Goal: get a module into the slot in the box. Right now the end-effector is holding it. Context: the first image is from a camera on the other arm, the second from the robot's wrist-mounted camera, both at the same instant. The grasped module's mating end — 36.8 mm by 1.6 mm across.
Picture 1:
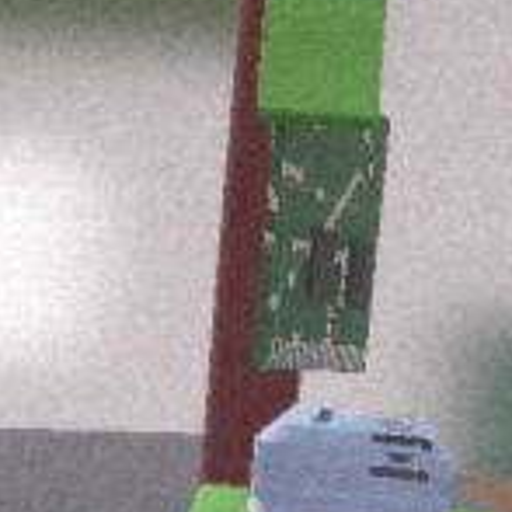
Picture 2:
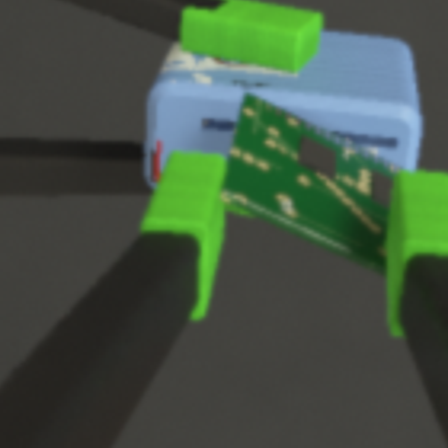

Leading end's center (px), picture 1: (313, 370)
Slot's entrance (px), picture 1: (323, 414)
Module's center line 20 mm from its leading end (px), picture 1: (326, 235)
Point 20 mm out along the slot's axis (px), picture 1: (338, 274)
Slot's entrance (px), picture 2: (299, 133)
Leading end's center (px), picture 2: (333, 137)
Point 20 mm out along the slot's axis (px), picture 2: (294, 178)
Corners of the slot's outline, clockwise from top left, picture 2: (201, 117), (398, 138), (396, 149), (200, 128)
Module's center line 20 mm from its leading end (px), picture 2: (332, 184)
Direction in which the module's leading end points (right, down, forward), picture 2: [0.02, -0.51, 0.86]
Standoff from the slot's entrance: 6.0 mm
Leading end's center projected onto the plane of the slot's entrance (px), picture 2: (334, 125)
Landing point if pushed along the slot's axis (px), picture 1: (309, 410)
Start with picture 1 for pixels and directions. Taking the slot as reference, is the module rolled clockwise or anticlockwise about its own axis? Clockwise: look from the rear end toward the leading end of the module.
Clockwise
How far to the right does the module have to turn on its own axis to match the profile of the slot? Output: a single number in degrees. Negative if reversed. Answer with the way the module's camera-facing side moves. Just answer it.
+22
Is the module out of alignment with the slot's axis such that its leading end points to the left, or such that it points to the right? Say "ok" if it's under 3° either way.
ok
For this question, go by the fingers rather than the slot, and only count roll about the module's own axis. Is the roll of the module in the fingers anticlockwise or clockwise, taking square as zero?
Clockwise
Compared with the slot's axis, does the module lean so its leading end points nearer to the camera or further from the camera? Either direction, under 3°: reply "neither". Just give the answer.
neither
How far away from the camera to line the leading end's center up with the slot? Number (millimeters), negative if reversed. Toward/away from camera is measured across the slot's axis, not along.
-6.4
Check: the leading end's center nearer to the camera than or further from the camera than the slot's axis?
Further
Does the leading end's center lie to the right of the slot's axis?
No
